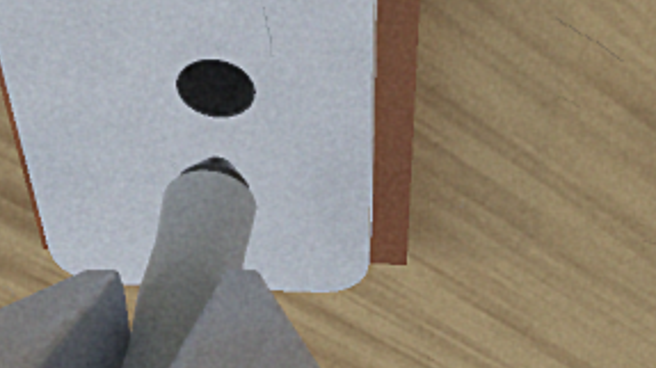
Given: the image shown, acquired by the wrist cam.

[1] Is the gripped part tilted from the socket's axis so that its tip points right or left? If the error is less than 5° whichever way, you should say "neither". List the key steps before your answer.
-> Tip at x=217, y=169
20 mm back along its center line: x=190, y=292
If it were straight, that would be at x=191, y=297
The difference has a component of 1.3 px left
At about 9.21 px/mm, that's 1.3 / 9.21 = 0.1 mm
Its tail end leans asin(0.1 / 20) = 0° that way
Answer: neither
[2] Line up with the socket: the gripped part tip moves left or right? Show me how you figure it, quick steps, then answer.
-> Tip at x=217, y=169, socket at x=215, y=89
Gap along the axis ≈ 17.1 mm
Pushed straight in, it lands at x=236, y=77
Its miss has a component of 17.5 px right
Scale that way ≈ 7.67 px/mm
Offset = 17.5 / 7.67 = 2.3 mm
Answer: left
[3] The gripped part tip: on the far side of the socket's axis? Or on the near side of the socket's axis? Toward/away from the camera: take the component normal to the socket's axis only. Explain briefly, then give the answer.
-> Tip at x=217, y=169, socket at x=215, y=89
Gap along the axis ≈ 17.1 mm
Pushed straight in, it lands at x=236, y=77
Its miss has a component of 15.9 px to the near side
Scale that way ≈ 5.53 px/mm
Offset = 15.9 / 5.53 = 2.9 mm
Answer: near side
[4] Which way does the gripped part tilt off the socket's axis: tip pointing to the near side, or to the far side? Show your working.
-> Tip at x=217, y=169
20 mm back along its center line: x=190, y=292
If it were straight, that would be at x=191, y=297
The difference has a component of 4.8 px to the near side
At about 5.6 px/mm, that's 4.8 / 5.6 = 0.9 mm
Its tail end leans asin(0.9 / 20) = 3° that way, so its tip points to the far side
Answer: far side
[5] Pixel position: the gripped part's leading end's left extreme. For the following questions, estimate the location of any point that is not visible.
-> x=200, y=165
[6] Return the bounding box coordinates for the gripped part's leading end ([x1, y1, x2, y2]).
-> [200, 156, 234, 181]
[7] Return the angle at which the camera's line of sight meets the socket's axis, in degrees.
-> 43
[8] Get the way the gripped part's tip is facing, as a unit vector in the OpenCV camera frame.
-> [0.00, -0.67, 0.75]
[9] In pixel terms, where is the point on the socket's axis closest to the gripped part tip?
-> x=195, y=181
